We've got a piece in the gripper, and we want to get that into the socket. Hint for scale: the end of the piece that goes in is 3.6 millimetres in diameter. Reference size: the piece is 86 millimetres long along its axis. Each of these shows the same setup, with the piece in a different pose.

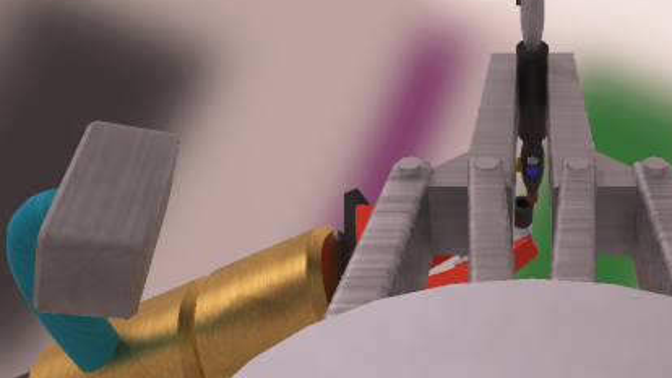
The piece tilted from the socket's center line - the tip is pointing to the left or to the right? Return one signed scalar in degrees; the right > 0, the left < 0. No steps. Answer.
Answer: 3.3

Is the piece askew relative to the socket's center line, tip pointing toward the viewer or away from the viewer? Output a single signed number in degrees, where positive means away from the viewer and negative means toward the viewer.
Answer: 2.9

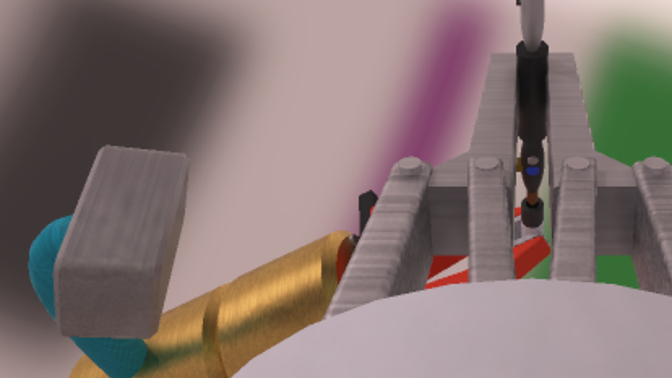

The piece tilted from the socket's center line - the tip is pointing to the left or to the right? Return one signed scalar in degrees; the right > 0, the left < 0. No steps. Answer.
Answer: 0.0

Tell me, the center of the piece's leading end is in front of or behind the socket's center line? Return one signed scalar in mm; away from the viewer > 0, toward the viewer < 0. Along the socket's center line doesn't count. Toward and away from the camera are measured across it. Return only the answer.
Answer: 0.0

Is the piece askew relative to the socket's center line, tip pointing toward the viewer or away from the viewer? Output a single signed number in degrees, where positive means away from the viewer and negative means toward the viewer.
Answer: 0.0

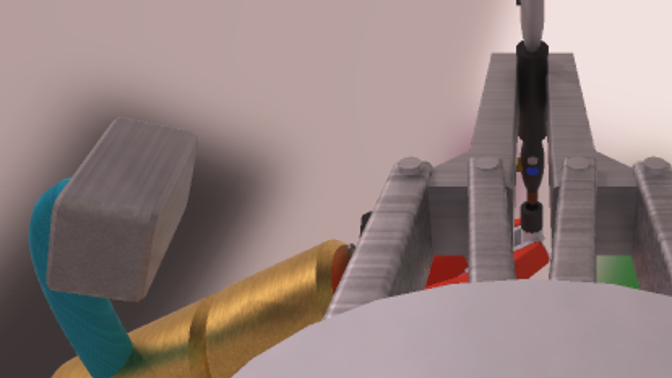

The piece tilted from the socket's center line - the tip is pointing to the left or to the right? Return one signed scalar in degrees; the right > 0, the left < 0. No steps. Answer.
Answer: 0.1

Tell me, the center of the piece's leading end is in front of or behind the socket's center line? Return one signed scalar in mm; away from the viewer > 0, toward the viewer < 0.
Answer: 1.3

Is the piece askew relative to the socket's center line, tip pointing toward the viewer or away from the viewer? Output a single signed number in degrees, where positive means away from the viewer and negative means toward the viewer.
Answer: 11.4

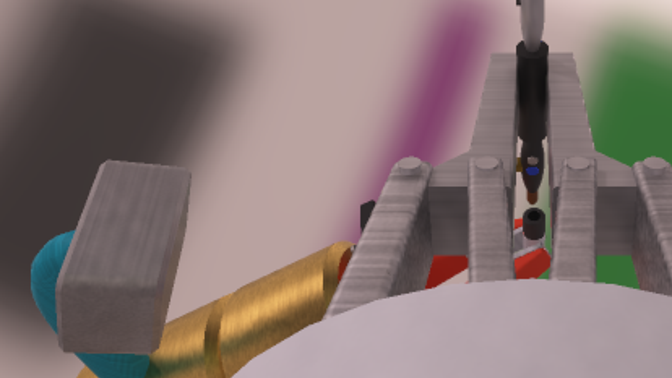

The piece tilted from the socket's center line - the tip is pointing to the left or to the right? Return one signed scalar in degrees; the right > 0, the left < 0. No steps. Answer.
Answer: 0.0

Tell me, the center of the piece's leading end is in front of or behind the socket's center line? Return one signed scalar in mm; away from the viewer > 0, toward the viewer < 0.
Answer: 2.7

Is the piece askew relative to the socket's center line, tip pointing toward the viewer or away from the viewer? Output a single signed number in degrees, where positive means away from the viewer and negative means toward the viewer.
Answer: -0.3
